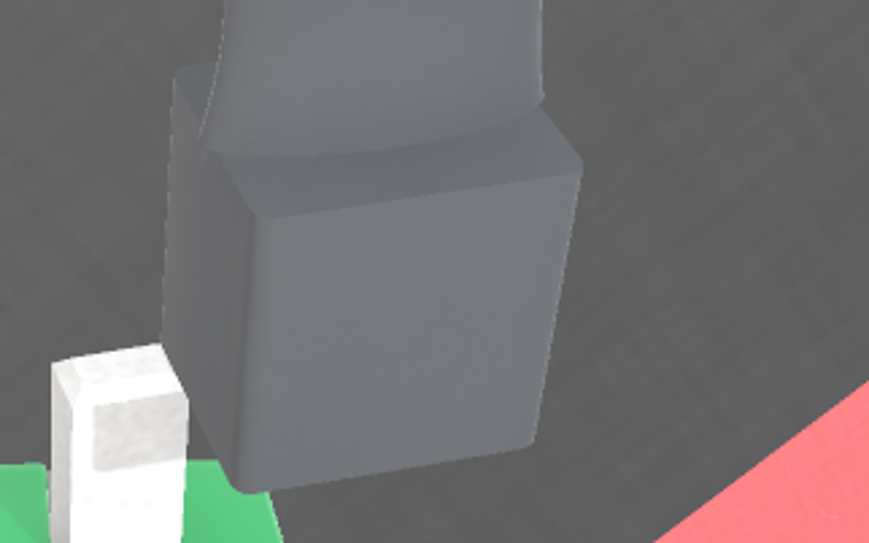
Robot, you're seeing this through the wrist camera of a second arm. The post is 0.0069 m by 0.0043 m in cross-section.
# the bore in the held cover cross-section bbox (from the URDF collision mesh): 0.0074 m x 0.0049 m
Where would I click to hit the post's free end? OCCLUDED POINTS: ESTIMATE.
[120, 364]
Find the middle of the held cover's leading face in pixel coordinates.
[342, 392]
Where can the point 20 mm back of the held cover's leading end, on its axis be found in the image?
[377, 74]
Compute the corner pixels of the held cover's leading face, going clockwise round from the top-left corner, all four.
[155, 339], [438, 294], [540, 449], [235, 501]
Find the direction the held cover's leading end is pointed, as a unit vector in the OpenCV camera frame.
[0.03, 0.76, 0.65]
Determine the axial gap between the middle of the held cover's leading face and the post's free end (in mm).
2.0 mm
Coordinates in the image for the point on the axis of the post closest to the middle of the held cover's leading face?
[121, 335]
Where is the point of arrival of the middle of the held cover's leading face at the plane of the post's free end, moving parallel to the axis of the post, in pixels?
[338, 421]
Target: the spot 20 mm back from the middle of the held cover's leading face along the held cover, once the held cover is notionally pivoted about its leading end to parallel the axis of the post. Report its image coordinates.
[377, 74]
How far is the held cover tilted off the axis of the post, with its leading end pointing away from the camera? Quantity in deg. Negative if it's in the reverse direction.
0
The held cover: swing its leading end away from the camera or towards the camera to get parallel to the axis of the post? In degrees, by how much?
0°
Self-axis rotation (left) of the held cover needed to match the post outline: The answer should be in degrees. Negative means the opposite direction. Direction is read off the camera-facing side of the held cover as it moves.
-1
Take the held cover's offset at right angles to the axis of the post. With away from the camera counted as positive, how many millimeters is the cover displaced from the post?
-3.8 mm
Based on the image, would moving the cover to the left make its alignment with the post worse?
No
